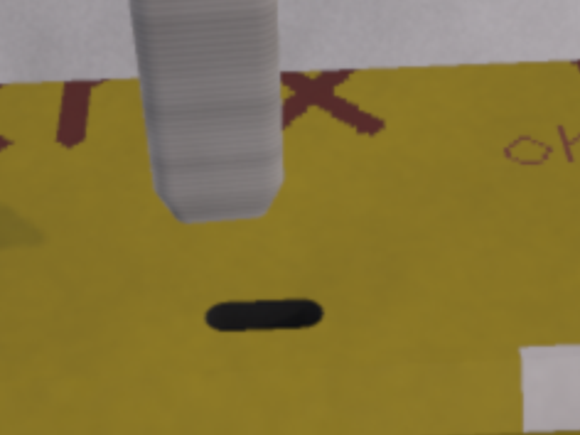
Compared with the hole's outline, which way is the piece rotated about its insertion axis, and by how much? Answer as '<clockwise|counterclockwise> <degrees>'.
counterclockwise 4
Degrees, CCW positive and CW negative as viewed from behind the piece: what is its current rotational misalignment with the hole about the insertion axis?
4°
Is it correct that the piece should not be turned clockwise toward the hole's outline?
No
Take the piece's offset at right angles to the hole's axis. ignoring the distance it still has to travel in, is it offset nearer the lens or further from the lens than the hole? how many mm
nearer the lens, 2 mm
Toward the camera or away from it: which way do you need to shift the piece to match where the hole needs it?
Away
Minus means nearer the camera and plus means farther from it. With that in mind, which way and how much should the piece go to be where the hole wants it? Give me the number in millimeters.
+2 mm
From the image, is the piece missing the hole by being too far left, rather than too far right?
Yes
